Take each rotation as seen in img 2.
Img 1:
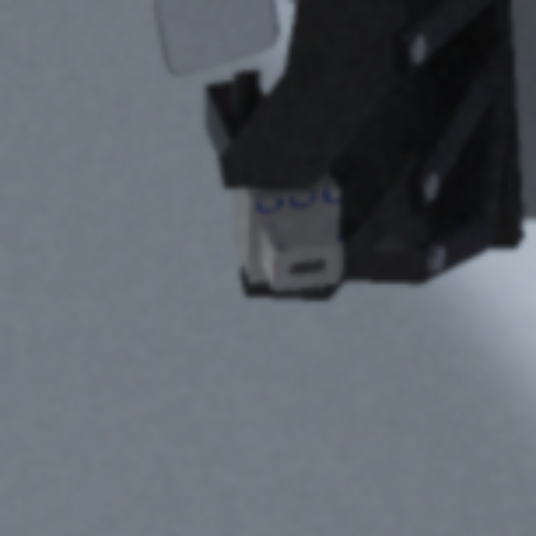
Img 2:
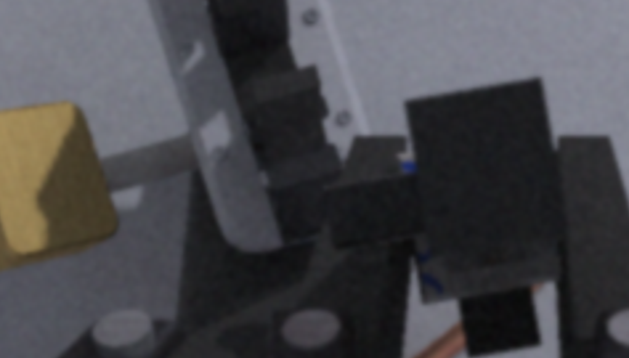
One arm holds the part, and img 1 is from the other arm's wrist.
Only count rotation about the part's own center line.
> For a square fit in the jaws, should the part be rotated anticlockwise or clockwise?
Clockwise

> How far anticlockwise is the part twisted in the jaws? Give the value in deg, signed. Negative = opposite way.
10

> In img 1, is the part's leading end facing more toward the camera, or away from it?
Toward

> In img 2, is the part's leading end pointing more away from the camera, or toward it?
Away
